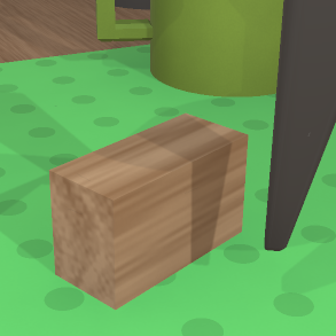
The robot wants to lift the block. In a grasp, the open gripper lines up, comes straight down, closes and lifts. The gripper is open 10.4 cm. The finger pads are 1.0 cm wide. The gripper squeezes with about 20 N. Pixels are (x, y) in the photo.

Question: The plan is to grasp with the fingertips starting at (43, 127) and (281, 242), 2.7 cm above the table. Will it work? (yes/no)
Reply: yes
